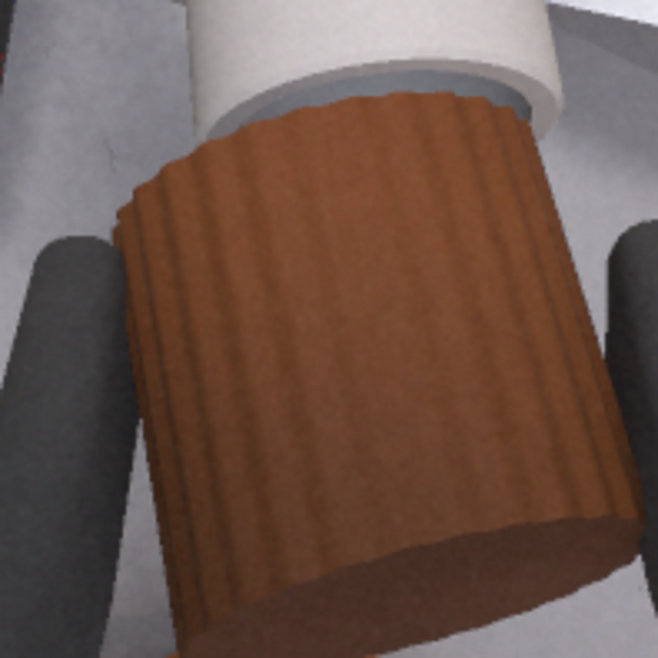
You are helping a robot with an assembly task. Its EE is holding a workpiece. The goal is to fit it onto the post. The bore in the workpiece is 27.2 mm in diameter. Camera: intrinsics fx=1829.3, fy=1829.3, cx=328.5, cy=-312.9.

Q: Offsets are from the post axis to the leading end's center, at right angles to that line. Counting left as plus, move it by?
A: -4.4 mm

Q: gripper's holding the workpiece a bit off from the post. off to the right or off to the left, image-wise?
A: to the left

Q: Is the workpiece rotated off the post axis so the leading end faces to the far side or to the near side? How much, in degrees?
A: 2 degrees to the far side

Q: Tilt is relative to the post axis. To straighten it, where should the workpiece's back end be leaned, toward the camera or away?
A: It should be leaned away from the camera.

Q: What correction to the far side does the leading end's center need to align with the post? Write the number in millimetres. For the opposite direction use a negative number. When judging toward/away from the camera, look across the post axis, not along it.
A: -3.8

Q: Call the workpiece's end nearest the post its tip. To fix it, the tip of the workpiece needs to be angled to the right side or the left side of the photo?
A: It needs to be angled to the right side.

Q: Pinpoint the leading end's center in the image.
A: (326, 194)

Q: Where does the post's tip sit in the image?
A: (381, 134)

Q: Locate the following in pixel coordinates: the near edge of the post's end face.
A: (375, 62)

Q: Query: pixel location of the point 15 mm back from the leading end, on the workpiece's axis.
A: (376, 405)

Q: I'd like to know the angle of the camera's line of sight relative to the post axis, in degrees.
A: 69

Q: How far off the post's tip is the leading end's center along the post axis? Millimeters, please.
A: 2.4 mm

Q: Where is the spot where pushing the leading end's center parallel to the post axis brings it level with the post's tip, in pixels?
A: (322, 162)

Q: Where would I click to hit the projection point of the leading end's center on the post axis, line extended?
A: (385, 167)
